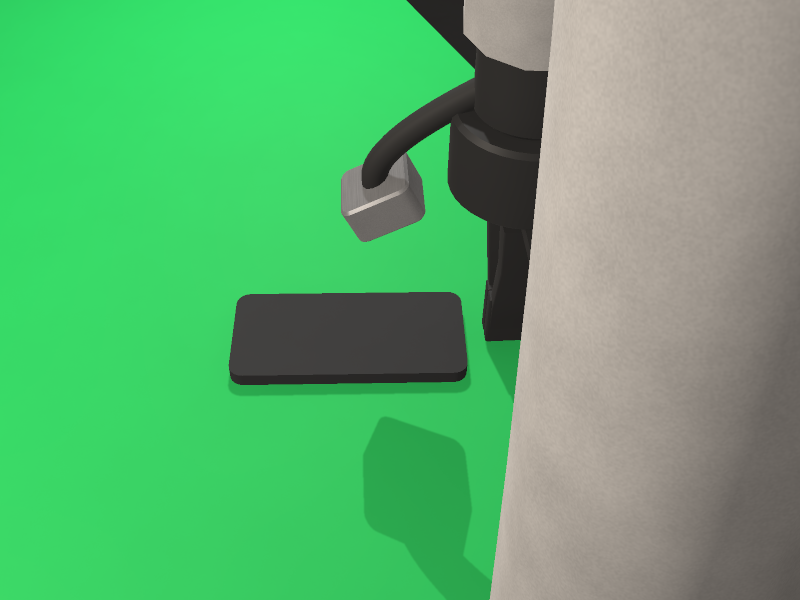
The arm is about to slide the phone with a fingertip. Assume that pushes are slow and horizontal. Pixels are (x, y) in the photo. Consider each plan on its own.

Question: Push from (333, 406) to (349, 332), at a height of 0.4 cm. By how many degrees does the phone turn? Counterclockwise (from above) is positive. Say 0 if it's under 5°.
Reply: 0

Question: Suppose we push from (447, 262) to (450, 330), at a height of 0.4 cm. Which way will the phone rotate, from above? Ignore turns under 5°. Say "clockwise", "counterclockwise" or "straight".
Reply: clockwise

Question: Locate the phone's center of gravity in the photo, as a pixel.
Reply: (349, 336)
